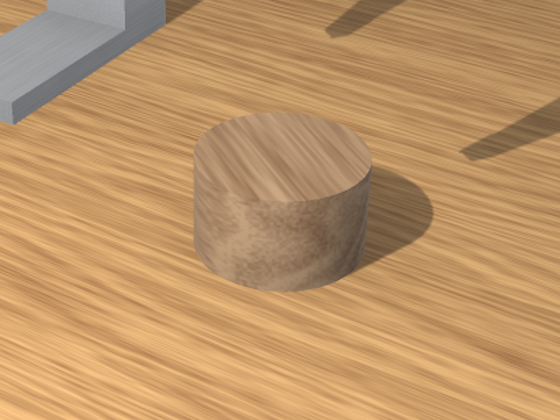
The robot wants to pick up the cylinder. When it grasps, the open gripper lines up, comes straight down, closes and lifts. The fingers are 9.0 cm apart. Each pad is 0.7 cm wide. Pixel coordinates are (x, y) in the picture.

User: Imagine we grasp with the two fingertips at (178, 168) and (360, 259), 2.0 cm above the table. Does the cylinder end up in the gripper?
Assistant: Yes
